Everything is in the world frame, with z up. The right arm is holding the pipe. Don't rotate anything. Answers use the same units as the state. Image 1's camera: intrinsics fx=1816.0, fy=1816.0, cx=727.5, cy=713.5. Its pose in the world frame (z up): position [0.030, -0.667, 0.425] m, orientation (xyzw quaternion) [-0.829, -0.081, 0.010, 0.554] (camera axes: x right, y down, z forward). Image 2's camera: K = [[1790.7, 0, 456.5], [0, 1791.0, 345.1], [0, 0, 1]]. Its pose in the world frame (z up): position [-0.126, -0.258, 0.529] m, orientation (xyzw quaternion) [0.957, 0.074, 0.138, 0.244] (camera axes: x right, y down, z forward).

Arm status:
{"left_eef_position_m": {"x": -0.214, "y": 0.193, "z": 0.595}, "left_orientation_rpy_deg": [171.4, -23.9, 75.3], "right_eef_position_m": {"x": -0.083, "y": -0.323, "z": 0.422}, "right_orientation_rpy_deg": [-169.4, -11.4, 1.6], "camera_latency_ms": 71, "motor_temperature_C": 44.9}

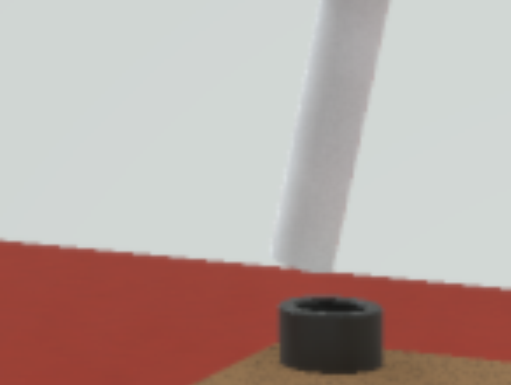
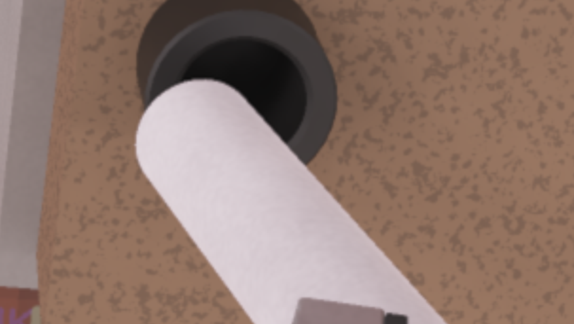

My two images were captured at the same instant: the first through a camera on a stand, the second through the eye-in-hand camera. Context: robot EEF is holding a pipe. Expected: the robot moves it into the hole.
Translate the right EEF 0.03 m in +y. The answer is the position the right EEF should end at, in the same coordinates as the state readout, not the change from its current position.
{"x": -0.083, "y": -0.293, "z": 0.422}
